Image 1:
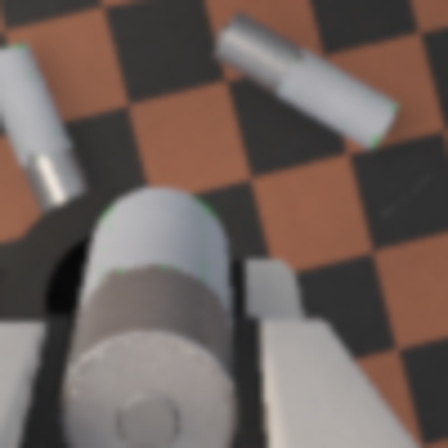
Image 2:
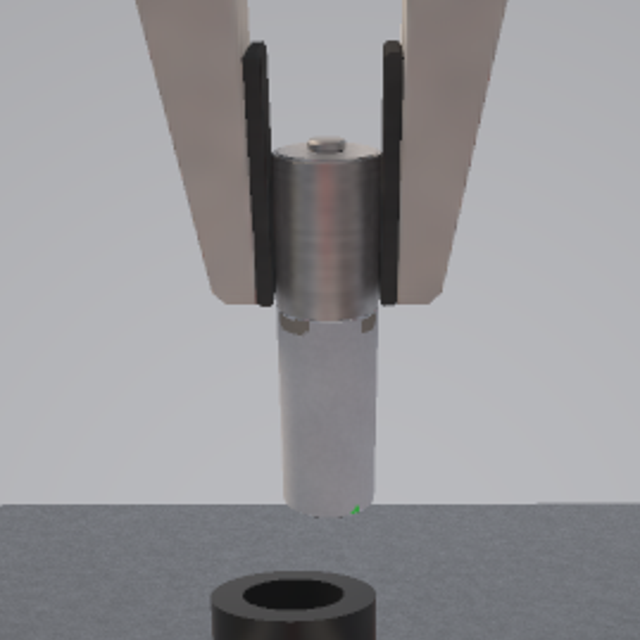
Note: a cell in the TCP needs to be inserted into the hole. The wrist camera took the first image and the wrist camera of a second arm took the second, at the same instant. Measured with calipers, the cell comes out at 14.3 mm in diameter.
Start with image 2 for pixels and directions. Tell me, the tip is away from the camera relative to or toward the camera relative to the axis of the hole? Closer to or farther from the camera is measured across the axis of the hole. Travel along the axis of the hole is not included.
Away
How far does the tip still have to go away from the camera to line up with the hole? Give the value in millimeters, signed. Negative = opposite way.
-5.2
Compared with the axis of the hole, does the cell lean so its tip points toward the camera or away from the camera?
Away
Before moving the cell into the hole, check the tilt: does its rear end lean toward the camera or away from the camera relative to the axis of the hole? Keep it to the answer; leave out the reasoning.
Toward
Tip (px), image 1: (159, 252)
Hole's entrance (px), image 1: (115, 301)
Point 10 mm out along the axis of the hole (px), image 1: (110, 303)
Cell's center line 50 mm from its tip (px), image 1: (148, 418)
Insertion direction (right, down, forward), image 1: [-0.01, 0.02, 1.00]
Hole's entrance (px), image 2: (293, 593)
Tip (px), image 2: (328, 497)
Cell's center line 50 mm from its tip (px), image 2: (326, 150)
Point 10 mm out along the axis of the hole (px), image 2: (292, 532)
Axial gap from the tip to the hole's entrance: 14.3 mm
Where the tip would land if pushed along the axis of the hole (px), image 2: (329, 583)
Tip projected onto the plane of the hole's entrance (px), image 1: (163, 253)
